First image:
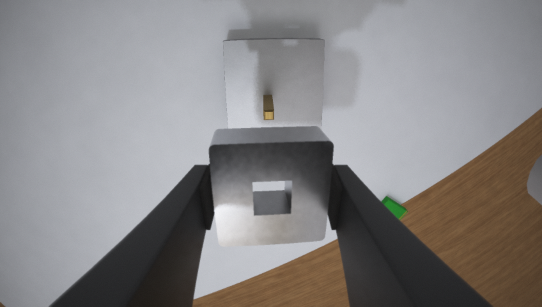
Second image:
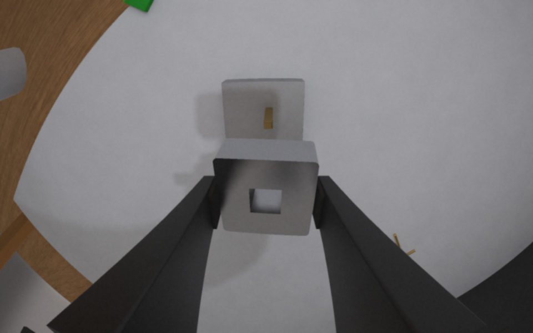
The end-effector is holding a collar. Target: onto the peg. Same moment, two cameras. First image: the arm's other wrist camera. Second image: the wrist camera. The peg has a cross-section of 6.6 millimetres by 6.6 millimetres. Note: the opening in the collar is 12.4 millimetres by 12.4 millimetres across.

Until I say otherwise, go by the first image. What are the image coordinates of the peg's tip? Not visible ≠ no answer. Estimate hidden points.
(268, 115)

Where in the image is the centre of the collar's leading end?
(268, 176)

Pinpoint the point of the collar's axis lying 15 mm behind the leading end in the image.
(271, 195)

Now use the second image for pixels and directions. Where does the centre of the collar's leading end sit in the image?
(268, 177)

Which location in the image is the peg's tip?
(268, 125)

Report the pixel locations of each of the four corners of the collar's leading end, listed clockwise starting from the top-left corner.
(223, 137), (315, 140), (306, 210), (231, 206)

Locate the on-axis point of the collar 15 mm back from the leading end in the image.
(265, 198)

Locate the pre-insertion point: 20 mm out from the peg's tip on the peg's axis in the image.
(267, 134)

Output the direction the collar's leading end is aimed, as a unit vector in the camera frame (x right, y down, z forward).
[0.09, -0.53, 0.84]

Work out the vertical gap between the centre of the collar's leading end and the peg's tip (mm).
74 mm

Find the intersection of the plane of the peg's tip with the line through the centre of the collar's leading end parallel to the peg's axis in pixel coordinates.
(270, 124)

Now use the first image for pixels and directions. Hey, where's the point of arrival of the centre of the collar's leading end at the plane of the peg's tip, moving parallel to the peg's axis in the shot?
(266, 115)

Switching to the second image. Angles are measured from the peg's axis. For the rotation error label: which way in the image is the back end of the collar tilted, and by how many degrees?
Left, 3°

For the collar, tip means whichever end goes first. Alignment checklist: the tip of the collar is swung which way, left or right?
right

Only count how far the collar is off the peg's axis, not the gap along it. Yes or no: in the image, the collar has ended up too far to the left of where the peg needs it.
No

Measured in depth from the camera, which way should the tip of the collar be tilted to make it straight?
Away from the camera

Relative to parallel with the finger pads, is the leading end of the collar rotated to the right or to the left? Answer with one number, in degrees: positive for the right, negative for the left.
5
